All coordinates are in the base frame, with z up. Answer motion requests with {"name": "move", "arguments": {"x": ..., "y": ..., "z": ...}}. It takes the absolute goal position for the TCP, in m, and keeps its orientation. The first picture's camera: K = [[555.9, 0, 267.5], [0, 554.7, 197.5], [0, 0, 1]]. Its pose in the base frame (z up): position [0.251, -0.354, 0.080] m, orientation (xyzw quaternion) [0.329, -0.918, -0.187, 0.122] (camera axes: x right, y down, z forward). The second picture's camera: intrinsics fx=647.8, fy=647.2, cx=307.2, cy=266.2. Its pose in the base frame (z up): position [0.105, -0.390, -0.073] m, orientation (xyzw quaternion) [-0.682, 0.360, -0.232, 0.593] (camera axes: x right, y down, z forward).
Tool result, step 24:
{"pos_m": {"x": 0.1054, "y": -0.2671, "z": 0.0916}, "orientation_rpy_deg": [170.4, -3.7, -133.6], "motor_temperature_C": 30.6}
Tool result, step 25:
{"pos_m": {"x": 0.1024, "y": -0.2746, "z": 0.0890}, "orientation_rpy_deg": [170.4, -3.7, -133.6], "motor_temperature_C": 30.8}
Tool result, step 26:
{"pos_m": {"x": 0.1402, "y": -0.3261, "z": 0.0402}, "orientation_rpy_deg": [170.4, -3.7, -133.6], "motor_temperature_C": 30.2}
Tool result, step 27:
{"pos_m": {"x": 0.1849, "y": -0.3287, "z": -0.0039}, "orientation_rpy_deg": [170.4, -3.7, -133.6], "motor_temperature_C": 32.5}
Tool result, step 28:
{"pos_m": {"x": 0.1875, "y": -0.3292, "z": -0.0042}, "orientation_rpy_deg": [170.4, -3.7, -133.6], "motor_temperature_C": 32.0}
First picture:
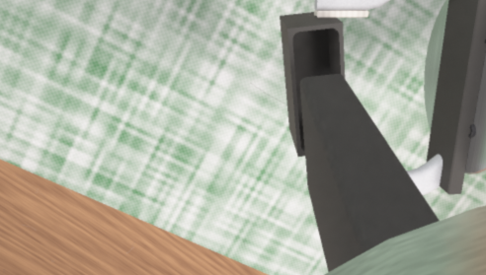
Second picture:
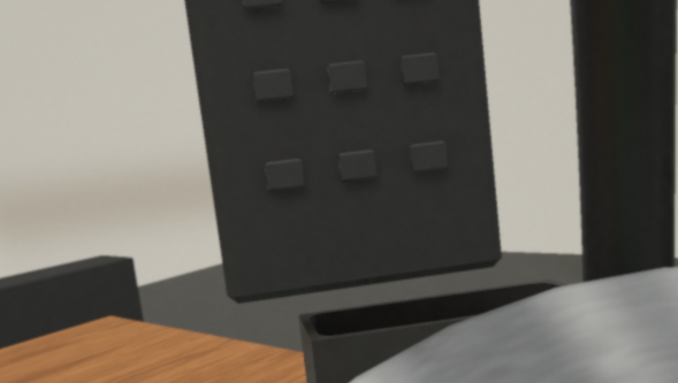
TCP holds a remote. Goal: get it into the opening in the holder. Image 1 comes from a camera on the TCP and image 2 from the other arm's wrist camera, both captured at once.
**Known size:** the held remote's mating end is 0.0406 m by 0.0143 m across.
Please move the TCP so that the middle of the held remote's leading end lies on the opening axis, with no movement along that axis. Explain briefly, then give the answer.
Now at {"x": 0.1875, "y": -0.3292, "z": -0.0042}
Move by {"x": 0.0093, "y": -0.0085, "z": 0.0000}
x: 0.1875 + 0.0093 = 0.1968
y: -0.3292 - 0.0085 = -0.3377
z: -0.0042 + 0.0000 = -0.0042
Answer: {"name": "move", "arguments": {"x": 0.1968, "y": -0.3377, "z": -0.0042}}

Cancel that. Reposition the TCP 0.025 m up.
{"name": "move", "arguments": {"x": 0.1875, "y": -0.3292, "z": 0.0208}}
